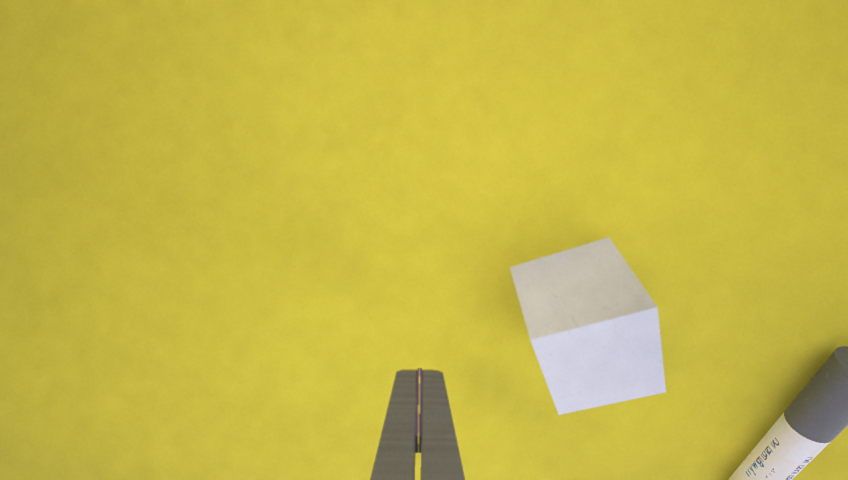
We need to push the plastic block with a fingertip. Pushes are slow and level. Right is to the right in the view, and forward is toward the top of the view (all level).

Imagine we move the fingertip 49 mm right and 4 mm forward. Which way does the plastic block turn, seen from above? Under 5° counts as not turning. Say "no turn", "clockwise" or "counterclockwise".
counterclockwise

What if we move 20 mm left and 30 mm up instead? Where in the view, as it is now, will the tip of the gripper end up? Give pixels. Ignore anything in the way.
[338, 479]
